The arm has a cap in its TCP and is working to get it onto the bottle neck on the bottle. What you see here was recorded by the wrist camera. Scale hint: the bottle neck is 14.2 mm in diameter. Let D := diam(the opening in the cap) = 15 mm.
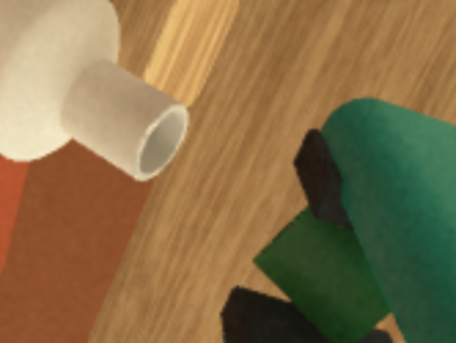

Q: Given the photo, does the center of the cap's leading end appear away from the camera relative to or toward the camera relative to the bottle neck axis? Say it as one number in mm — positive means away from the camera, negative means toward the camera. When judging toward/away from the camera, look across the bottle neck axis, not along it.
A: -4.4

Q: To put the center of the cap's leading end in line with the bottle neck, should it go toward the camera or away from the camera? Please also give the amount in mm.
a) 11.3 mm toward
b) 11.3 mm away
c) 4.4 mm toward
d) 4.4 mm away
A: d

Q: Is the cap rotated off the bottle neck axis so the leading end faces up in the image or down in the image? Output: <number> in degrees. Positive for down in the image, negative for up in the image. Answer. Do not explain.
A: -14

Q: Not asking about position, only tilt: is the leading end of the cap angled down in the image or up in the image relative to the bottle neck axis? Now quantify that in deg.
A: up, 14°

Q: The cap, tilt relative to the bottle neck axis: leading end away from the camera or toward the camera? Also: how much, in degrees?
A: toward, 17°

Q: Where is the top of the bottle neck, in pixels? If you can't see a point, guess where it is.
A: x=162, y=143

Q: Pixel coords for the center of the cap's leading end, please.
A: x=296, y=216

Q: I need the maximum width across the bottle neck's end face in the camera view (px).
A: 88 px

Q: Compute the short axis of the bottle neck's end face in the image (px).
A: 36 px

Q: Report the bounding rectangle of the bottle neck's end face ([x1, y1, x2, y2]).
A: [134, 103, 189, 181]

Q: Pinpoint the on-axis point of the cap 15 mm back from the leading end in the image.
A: x=369, y=290

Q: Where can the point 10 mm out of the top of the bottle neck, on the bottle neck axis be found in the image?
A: x=211, y=173

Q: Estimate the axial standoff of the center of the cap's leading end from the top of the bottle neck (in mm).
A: 26.6 mm

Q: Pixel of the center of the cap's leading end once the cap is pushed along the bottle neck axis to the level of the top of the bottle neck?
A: x=156, y=131
